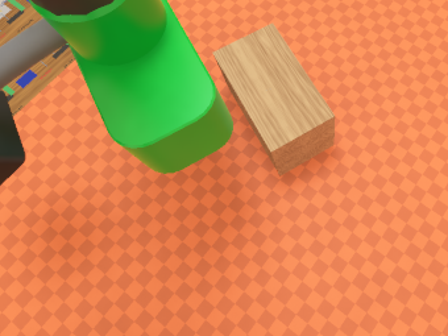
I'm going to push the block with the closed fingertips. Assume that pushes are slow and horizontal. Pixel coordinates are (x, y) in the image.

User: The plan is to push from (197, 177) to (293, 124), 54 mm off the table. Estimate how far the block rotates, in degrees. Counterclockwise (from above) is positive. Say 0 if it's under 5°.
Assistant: 28
